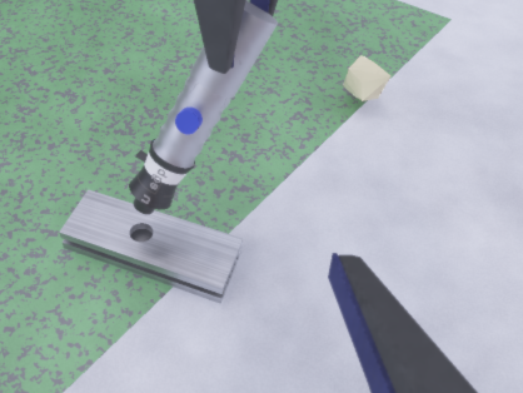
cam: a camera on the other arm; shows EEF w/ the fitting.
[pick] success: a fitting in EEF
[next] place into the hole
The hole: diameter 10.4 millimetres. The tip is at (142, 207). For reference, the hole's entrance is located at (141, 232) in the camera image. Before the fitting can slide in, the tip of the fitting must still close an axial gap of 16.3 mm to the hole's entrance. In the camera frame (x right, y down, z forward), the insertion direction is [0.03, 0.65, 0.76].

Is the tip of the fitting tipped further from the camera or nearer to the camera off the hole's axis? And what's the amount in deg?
12.2° nearer

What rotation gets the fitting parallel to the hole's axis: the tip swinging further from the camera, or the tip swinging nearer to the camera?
Further

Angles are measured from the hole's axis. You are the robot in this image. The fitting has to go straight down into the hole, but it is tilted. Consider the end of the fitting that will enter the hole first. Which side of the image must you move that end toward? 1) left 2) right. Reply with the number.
2

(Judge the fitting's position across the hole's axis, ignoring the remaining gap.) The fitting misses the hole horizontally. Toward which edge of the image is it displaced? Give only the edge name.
right

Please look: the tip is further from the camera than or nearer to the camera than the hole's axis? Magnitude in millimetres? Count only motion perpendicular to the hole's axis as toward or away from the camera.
0.3 mm further

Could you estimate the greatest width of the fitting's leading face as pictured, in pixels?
22

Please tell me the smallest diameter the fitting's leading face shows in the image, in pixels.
12

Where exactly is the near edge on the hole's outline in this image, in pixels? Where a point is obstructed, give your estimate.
(142, 242)

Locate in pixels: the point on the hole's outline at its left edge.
(129, 233)

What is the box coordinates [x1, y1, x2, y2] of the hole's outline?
[129, 222, 153, 242]

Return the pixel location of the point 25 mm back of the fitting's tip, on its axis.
(169, 159)

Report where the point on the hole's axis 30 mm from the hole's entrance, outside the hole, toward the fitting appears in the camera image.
(137, 185)

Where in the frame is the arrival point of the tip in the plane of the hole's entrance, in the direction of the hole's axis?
(144, 231)

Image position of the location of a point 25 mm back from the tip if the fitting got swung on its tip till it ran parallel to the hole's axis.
(139, 164)
